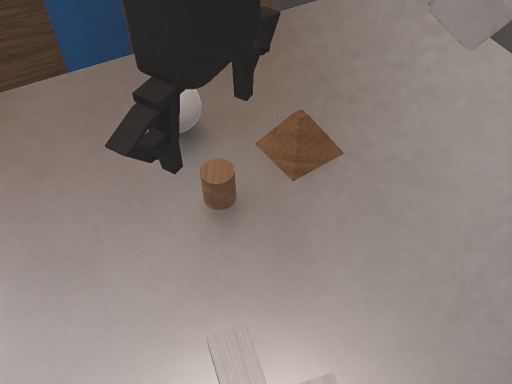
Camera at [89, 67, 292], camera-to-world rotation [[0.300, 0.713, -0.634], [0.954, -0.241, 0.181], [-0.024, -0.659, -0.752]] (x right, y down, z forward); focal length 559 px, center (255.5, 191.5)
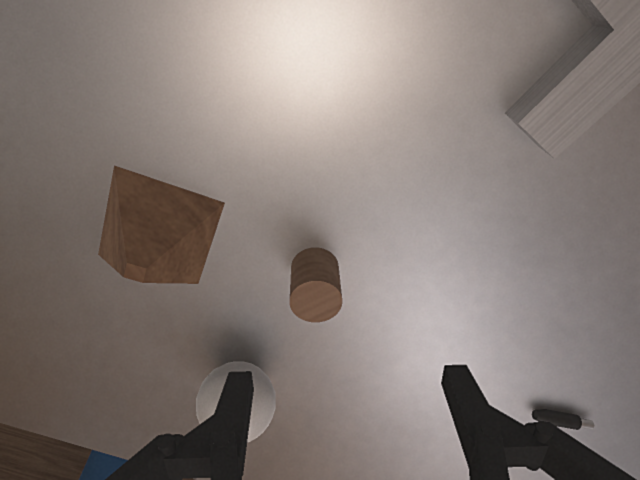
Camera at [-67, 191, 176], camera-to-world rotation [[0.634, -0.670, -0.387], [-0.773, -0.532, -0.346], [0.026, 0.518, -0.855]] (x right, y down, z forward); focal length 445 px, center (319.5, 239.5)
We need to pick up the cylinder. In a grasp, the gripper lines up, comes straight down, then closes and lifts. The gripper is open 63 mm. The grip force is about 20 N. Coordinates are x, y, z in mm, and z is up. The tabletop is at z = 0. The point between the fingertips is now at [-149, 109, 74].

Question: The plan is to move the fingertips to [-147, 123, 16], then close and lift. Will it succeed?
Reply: No

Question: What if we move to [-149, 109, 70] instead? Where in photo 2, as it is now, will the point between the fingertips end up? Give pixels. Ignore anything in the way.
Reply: [346, 368]

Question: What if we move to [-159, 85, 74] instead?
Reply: [379, 421]
